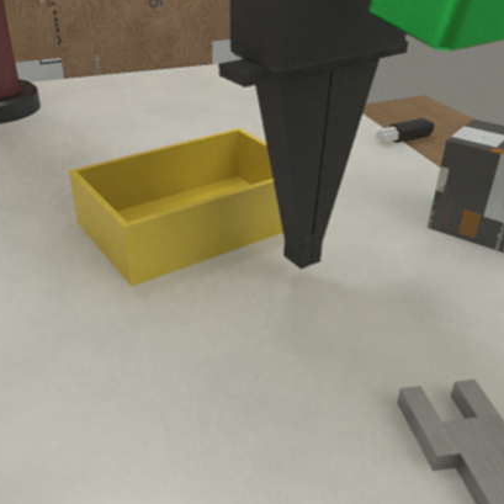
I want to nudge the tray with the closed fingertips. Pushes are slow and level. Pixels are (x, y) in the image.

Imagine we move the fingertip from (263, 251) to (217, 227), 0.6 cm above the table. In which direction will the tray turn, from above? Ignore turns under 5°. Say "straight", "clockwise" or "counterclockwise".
straight
